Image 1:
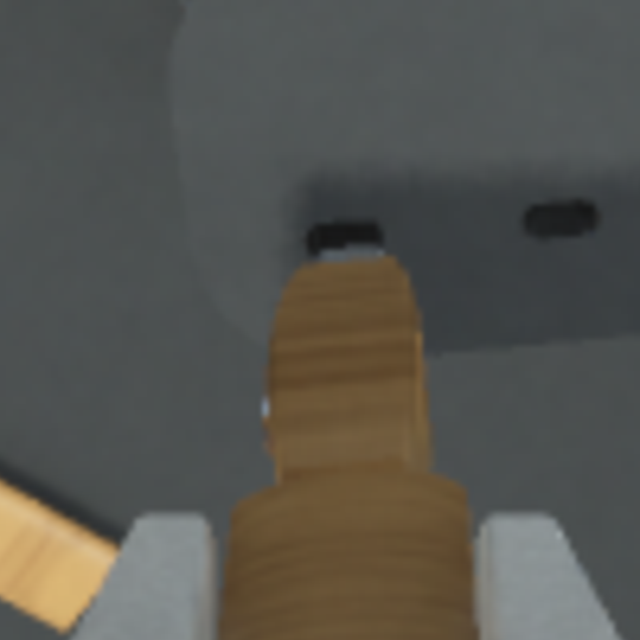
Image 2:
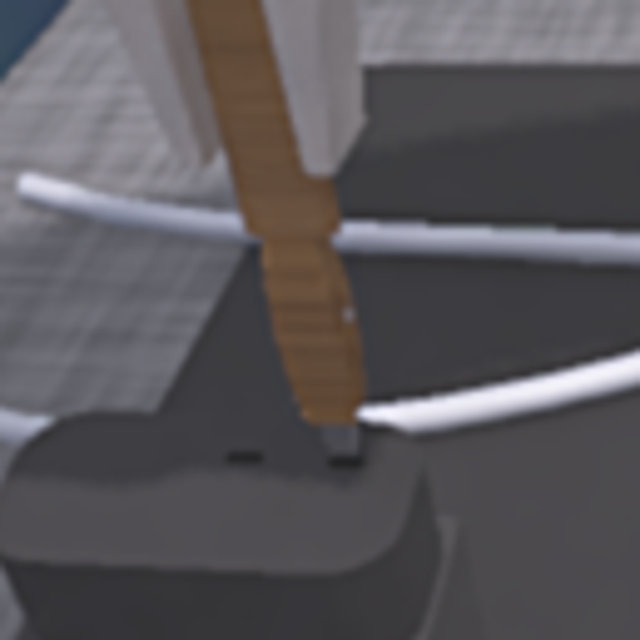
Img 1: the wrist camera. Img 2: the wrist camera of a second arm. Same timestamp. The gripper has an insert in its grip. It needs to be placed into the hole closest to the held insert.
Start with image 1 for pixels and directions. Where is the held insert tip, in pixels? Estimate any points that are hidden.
(351, 259)

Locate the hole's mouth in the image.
(345, 240)

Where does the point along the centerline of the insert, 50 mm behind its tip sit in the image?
(347, 608)

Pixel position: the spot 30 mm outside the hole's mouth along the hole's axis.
(343, 399)

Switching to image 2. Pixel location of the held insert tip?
(345, 450)

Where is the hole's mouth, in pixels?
(347, 461)

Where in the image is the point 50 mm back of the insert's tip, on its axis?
(275, 156)

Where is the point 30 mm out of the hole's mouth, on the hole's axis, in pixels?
(304, 300)

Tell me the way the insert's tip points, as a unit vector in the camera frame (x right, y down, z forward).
[0.07, 0.70, 0.71]

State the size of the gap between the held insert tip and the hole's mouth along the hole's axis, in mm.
1 mm

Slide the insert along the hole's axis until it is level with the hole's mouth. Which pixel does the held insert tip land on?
(346, 455)

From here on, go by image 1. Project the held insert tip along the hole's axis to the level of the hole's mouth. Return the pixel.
(351, 254)

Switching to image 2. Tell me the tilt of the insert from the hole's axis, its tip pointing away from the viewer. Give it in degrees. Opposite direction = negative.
-1.7

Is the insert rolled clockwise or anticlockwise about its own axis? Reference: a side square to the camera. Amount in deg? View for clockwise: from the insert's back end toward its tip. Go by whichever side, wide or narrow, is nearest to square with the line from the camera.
Hard to tell from this view: probably between 60.0° clockwise and 9.0° clockwise. A closer look or another angle would help.

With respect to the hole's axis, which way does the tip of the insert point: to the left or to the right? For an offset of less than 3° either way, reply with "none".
none

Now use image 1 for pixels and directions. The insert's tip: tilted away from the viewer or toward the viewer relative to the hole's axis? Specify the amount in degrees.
Toward, 2.1°

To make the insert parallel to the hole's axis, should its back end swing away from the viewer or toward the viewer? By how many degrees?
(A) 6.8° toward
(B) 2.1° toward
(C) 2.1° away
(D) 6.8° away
B
